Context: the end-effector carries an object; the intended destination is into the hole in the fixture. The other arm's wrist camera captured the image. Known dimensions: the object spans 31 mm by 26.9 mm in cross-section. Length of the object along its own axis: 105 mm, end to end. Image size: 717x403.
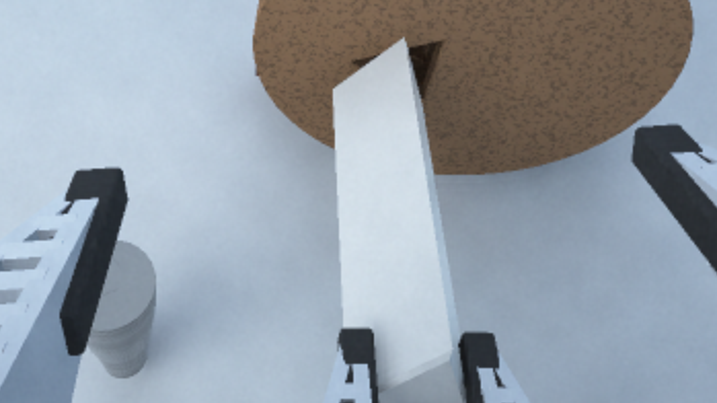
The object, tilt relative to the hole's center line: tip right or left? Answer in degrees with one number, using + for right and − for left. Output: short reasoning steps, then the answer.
Tip at (386, 75)
50 mm back along its center line: (401, 198)
If it were straight, that would be at (384, 214)
The difference has a component of 16.7 px right
At about 3.59 px/mm, that's 16.7 / 3.59 = 4.7 mm
Its tail end leans asin(4.7 / 50) = 5° that way, so its tip points left
=> -5
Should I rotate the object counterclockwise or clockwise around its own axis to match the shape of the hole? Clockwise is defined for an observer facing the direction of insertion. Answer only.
clockwise
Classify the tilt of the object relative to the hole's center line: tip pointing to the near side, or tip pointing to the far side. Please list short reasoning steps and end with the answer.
Tip at (386, 75)
50 mm back along its center line: (401, 198)
If it were straight, that would be at (384, 214)
The difference has a component of 13.7 px to the near side
At about 1.77 px/mm, that's 13.7 / 1.77 = 7.7 mm
Its tail end leans asin(7.7 / 50) = 9° that way, so its tip points to the far side
=> far side
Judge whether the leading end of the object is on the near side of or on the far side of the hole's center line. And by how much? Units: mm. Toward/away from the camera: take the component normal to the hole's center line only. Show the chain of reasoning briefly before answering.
Tip at (386, 75), hole at (405, 69)
Gap along the axis ≈ 3.2 mm
Pushed straight in, it lands at (386, 67)
Its miss has a component of 1.4 px to the near side
Scale that way ≈ 1.92 px/mm
Offset = 1.4 / 1.92 = 0.7 mm
=> 0.7 mm to the near side
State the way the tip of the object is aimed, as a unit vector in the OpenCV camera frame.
[-0.03, -0.65, 0.76]
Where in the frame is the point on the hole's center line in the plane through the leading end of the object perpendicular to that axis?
(405, 77)
